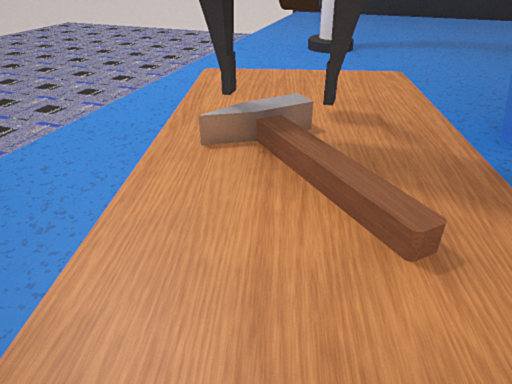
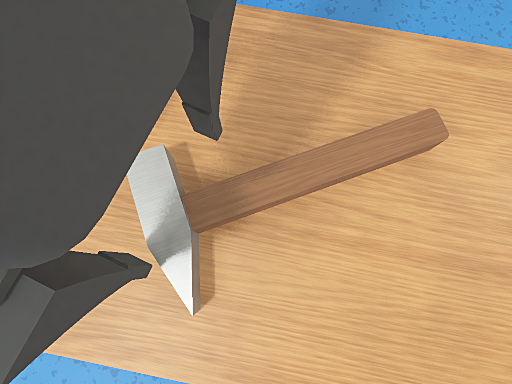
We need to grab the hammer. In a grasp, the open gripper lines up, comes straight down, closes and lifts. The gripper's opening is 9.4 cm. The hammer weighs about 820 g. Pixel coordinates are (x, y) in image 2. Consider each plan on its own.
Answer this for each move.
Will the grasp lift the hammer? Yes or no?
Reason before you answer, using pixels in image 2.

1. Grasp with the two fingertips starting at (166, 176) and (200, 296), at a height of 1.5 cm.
Way in: a finger hits the hammer at (146, 162).
Answer: No

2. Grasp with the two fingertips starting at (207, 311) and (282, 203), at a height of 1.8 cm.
Way in: a finger hits the hammer at (192, 307).
Answer: No
